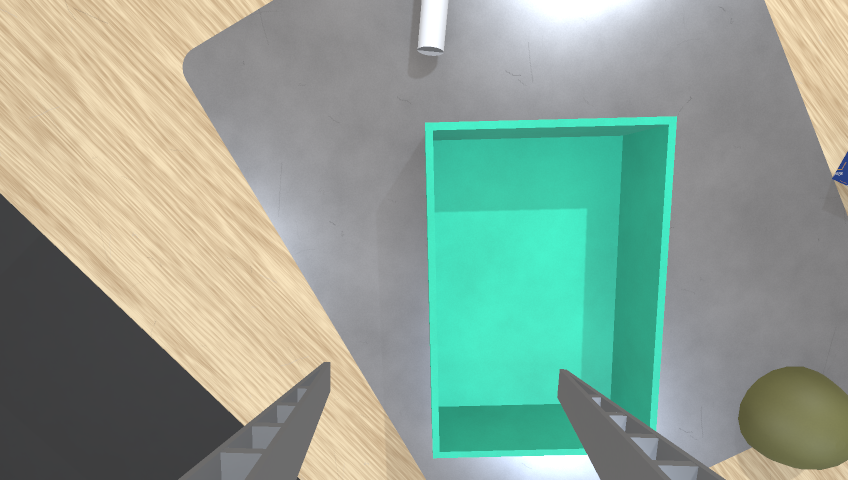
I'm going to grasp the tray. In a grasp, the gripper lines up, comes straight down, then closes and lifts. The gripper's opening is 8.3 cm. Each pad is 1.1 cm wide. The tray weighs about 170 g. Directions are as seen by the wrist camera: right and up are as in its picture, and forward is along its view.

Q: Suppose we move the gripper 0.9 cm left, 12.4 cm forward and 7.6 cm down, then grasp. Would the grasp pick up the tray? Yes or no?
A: No

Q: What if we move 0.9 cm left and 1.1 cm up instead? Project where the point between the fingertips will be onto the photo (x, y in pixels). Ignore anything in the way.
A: (420, 350)

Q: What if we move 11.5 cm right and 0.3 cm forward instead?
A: (755, 377)
